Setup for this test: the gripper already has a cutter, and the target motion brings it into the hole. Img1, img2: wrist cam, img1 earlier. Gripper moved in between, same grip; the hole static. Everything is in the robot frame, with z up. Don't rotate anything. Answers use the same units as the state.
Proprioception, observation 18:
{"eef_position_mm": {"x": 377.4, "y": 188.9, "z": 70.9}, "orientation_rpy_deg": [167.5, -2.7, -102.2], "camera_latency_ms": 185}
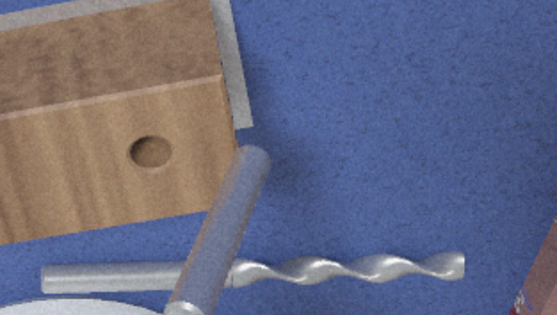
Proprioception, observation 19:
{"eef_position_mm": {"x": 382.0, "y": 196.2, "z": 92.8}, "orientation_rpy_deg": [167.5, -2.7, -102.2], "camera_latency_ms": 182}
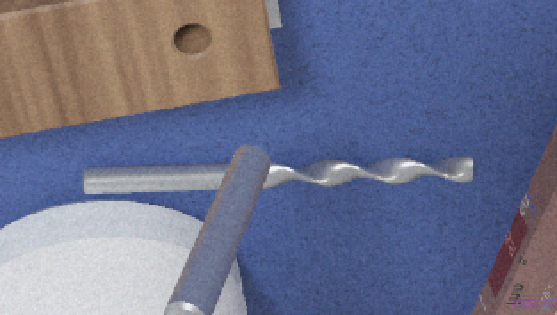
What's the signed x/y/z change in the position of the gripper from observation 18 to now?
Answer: {"x": 4.6, "y": 7.3, "z": 21.9}
